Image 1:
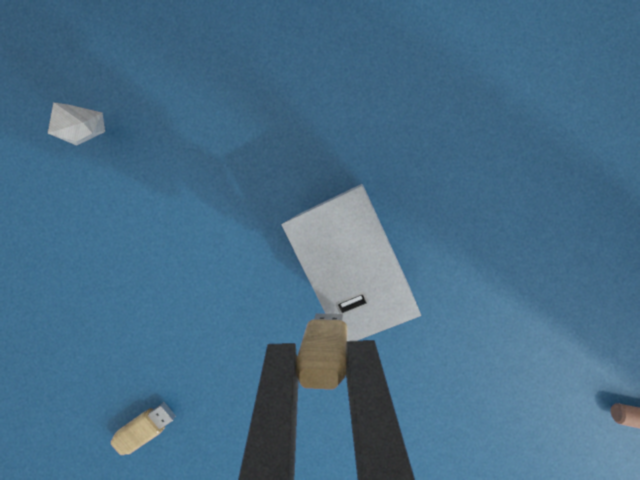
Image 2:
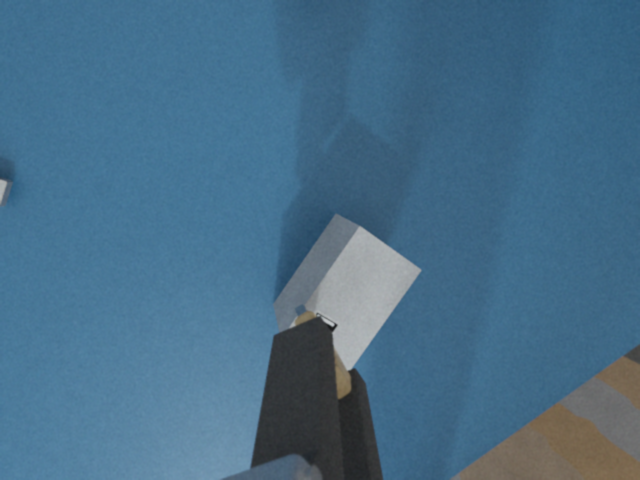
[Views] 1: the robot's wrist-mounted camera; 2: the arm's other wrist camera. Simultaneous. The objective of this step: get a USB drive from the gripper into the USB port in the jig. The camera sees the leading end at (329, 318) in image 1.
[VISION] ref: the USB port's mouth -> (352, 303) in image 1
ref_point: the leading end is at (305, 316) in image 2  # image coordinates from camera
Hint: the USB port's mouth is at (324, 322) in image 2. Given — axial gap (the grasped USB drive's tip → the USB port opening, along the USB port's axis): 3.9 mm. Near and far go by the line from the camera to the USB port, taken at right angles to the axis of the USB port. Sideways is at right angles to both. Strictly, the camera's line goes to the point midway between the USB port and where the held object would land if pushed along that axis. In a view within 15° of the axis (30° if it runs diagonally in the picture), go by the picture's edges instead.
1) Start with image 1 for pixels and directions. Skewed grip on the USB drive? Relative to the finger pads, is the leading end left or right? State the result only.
right

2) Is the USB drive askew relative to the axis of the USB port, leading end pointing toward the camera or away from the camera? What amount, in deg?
away, 1°

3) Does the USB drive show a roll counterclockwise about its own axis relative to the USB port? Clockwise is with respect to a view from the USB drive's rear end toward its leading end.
no

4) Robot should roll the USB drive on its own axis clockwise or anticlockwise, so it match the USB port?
anticlockwise

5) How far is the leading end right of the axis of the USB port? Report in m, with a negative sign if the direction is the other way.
-0.0090

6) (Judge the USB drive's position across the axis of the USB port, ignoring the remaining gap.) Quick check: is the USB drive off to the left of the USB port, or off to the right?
It's off to the left.

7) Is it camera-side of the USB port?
No.

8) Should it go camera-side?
Yes.
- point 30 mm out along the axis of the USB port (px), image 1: (349, 334)
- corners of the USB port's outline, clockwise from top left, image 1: (337, 304), (362, 293), (367, 303), (342, 313)
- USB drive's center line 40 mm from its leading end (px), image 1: (320, 366)
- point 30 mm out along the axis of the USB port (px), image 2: (343, 357)
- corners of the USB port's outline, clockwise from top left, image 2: (317, 312), (338, 324), (332, 333), (311, 320)
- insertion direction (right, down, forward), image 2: [-0.21, -0.21, 0.95]
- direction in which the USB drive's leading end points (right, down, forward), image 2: [-0.24, -0.23, 0.94]
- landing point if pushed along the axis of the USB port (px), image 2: (303, 312)
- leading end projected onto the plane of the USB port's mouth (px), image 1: (330, 314)

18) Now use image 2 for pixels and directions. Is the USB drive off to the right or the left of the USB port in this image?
The left

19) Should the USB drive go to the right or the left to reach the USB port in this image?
The right

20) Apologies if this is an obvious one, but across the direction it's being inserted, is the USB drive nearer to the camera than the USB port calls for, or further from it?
nearer
